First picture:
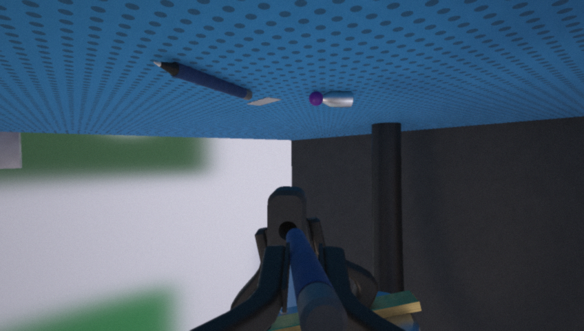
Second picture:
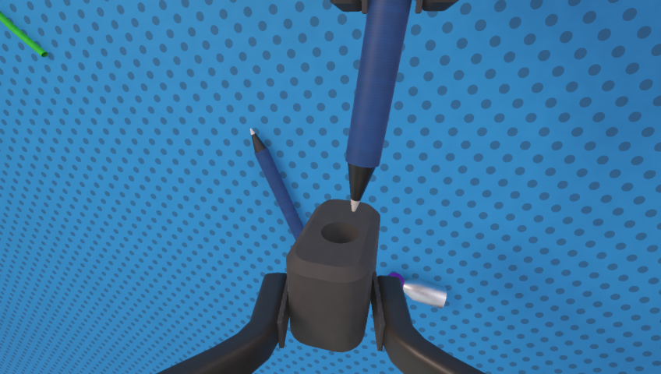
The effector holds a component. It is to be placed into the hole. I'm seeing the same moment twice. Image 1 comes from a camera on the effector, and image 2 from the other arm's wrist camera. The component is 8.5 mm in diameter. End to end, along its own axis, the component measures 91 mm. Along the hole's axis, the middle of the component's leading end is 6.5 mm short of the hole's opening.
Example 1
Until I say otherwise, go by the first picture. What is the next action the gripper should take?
Tilt the component's tail end 6 deg left and 5 deg toward the bottom of the picture, pivoting on its leading end. Move the component 3.2 mm left and 0.9 mm toward the bottom of the picture. Then slide it straight in.
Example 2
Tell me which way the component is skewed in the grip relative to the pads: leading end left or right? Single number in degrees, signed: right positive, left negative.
-6
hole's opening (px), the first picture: (288, 230)
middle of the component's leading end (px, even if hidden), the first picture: (293, 232)
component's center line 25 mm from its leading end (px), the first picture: (297, 243)
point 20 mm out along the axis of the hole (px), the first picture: (285, 242)
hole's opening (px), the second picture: (340, 232)
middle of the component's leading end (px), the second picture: (353, 210)
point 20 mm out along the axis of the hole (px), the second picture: (342, 162)
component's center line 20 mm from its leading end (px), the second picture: (366, 135)
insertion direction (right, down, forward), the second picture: [-0.01, 0.91, 0.42]
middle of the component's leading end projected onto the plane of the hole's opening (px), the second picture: (352, 232)
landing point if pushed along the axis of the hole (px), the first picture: (294, 229)
